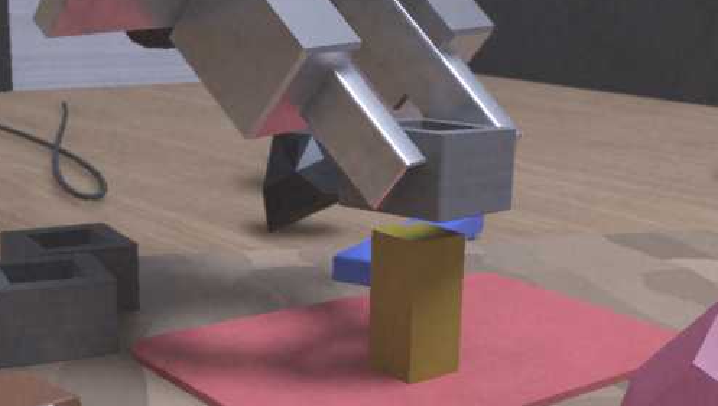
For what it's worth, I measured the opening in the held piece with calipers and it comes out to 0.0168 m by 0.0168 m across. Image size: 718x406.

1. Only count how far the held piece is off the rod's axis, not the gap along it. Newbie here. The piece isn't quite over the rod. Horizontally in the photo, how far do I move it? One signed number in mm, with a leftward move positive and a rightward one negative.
+1.4 mm

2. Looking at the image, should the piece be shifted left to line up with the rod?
Yes

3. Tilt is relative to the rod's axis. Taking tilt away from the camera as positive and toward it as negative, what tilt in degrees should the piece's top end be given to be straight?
-3°
